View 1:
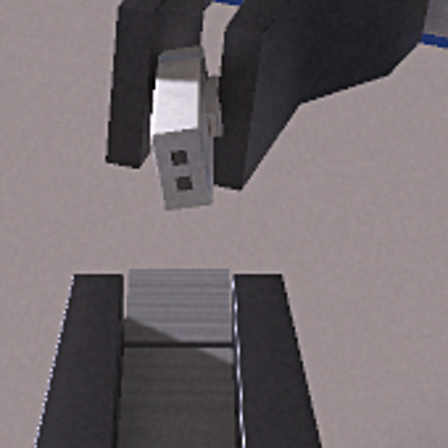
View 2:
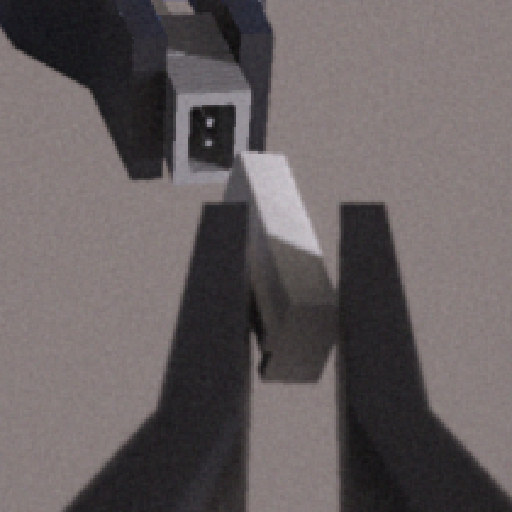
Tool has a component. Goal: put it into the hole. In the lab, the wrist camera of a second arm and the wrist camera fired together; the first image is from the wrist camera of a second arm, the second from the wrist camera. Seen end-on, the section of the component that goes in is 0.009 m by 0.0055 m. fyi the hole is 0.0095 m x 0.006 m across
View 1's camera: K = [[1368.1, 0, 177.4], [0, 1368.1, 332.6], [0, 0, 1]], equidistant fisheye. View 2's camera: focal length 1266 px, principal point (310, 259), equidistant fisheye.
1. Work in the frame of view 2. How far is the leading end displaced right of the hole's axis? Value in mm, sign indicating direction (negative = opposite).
1.9
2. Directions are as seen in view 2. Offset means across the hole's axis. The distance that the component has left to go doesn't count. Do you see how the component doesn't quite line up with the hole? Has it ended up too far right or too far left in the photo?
It's ended up too far right.
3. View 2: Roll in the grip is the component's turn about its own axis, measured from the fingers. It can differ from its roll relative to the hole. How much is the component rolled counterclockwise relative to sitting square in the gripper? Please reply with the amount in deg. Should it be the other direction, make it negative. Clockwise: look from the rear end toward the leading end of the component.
-16.2
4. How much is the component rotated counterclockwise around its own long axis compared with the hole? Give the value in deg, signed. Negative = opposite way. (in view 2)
-9.8
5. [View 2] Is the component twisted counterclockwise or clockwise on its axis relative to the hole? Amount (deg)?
clockwise, 9.8°
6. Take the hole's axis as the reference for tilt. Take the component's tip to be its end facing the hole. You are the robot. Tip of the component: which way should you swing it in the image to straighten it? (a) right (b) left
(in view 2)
b
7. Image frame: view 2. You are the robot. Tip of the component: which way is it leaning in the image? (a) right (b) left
a
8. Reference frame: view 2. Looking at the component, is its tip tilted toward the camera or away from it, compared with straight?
toward
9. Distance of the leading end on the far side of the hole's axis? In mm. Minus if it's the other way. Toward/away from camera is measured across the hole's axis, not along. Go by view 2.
-4.8
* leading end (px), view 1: (181, 170)
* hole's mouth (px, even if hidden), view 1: (179, 324)
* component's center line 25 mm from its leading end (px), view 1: (185, 89)
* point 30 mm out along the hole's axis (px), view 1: (180, 165)
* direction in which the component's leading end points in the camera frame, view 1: [-0.02, 0.50, -0.86]
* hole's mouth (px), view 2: (211, 138)
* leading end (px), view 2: (250, 184)
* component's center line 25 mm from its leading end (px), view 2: (304, 343)
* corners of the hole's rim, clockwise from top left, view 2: (189, 106), (237, 103), (232, 170), (186, 173)
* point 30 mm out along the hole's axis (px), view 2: (269, 274)
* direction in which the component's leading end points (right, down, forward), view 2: [-0.24, -0.65, 0.72]
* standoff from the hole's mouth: 20.1 mm
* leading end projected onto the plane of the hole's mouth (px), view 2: (212, 102)
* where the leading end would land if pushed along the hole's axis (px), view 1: (180, 280)
